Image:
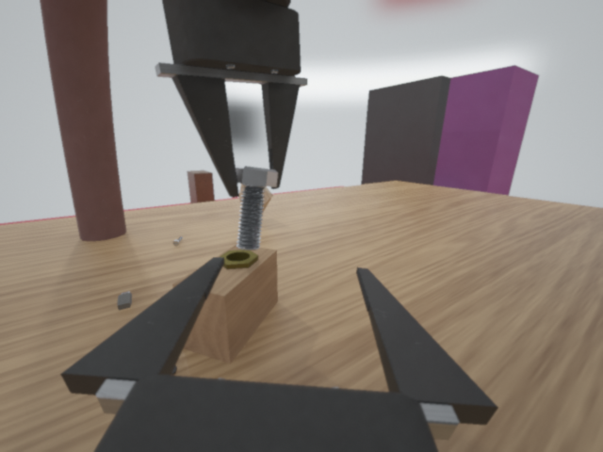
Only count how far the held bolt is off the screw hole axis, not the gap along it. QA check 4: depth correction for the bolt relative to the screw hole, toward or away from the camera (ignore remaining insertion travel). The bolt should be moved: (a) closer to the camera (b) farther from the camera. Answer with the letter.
b
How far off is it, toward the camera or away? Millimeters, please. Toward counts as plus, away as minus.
+6.1 mm
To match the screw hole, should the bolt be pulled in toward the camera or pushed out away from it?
Pushed out
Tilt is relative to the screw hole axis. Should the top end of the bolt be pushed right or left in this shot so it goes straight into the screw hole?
Left.
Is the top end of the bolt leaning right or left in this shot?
Right.
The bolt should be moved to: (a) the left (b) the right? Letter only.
a
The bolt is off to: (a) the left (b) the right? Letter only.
b
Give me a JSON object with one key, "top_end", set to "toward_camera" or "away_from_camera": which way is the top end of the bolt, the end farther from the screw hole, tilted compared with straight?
{"top_end": "away_from_camera"}
